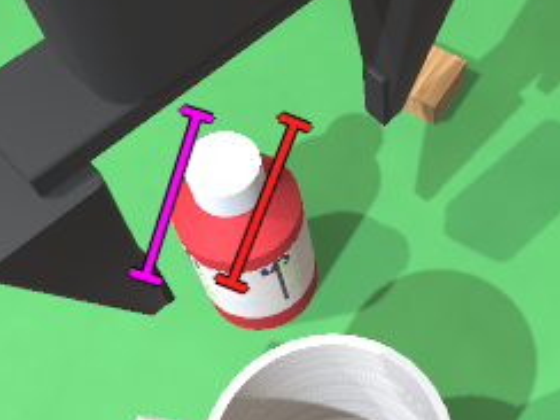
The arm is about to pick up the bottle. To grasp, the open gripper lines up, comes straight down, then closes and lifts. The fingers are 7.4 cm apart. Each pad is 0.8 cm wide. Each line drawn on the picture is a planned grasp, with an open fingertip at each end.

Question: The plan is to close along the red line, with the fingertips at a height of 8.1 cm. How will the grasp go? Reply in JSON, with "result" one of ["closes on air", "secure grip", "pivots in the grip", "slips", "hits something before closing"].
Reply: {"result": "slips"}
